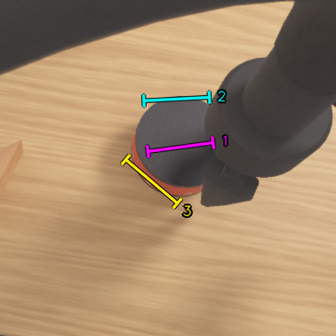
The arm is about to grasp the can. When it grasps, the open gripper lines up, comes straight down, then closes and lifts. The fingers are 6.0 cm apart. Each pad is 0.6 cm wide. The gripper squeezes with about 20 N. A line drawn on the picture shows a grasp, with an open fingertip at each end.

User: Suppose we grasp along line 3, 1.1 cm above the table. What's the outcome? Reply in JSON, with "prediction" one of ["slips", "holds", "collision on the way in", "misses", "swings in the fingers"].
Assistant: {"prediction": "slips"}
